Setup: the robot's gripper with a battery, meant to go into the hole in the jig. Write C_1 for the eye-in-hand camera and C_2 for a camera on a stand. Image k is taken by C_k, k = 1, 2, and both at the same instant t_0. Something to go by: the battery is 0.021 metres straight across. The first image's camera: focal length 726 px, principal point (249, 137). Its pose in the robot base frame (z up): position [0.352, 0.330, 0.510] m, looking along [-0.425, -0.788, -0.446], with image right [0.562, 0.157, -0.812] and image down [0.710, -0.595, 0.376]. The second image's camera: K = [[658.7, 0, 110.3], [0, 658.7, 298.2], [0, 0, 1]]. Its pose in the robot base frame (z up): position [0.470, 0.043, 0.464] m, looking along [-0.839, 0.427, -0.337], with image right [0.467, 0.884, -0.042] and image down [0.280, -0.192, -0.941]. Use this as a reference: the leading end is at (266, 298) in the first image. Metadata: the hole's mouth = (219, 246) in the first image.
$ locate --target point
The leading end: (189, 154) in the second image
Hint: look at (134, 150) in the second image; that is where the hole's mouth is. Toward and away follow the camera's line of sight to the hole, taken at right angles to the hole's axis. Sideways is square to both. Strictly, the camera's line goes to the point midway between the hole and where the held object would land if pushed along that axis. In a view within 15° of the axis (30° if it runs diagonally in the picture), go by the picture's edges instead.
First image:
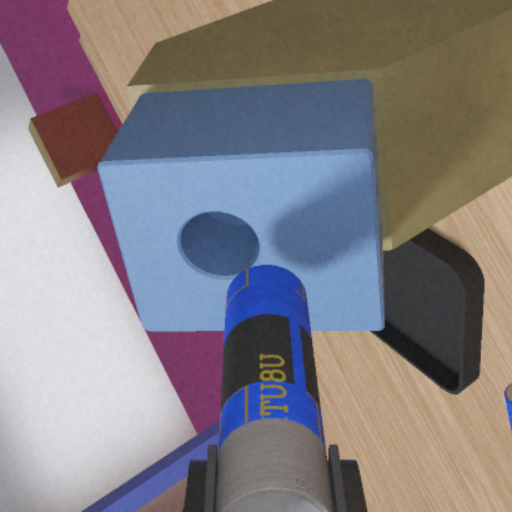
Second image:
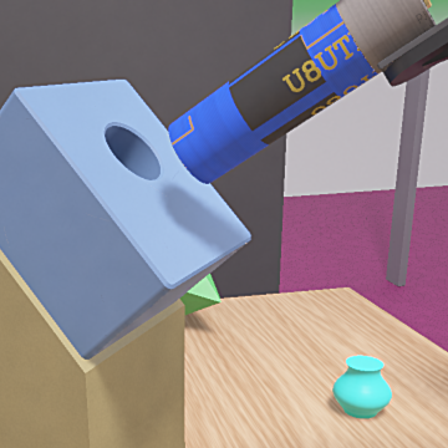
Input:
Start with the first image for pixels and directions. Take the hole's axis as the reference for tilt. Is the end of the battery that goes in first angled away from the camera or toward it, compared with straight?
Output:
away

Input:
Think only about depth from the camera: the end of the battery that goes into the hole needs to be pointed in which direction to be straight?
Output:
Toward the camera

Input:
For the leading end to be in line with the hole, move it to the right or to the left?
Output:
left

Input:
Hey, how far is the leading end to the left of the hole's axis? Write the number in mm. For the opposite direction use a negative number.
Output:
-16

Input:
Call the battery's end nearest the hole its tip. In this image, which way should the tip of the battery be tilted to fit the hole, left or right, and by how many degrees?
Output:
Right, 6 degrees

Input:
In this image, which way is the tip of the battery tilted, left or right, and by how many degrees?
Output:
Left, 6 degrees
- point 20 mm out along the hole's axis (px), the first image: (205, 294)
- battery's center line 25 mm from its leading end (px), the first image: (268, 361)
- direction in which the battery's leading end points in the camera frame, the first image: [0.00, -0.37, 0.93]
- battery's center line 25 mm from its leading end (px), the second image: (261, 105)
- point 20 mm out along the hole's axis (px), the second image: (174, 106)
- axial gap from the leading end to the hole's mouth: 16 mm
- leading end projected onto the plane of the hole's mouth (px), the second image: (155, 188)
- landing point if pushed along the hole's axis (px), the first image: (273, 258)
